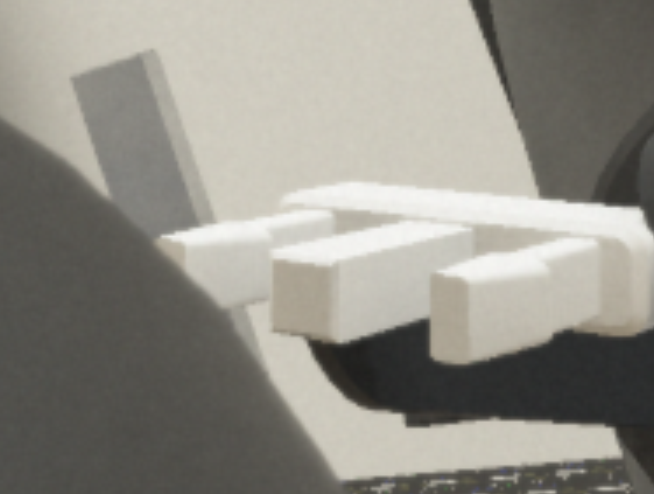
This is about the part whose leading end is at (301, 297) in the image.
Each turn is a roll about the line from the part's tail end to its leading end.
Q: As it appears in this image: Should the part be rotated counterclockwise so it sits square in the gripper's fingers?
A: Yes
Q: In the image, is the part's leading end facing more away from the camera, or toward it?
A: Toward
